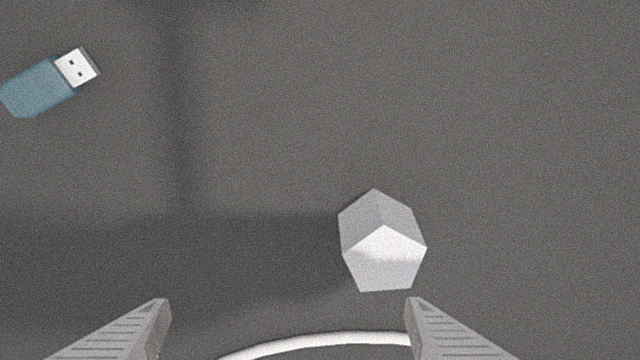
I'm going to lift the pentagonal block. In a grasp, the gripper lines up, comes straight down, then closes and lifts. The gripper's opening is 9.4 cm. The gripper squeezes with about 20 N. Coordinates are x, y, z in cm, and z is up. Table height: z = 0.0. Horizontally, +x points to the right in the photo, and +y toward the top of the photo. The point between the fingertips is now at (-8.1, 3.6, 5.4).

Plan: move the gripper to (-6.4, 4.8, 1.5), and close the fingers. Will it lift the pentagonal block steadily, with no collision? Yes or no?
Yes

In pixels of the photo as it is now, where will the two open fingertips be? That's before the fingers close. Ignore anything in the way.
(227, 229) and (426, 228)

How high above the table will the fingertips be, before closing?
1.5 cm

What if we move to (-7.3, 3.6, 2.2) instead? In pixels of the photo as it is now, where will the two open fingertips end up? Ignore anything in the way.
(208, 257) and (407, 257)

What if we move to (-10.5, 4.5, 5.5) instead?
(104, 291) and (345, 290)
